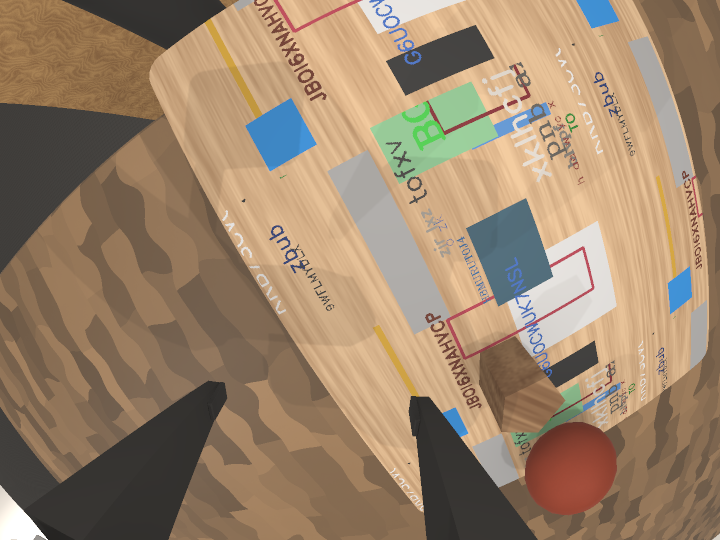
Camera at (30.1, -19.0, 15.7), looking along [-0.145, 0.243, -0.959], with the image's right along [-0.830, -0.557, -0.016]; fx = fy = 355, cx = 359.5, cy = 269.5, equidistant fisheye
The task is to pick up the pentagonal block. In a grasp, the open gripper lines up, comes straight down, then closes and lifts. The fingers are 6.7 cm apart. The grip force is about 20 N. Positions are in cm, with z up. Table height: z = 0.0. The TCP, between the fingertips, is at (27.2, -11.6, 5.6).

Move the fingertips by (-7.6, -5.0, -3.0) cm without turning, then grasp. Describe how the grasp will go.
A finger catches its edge, and pushes it aside.
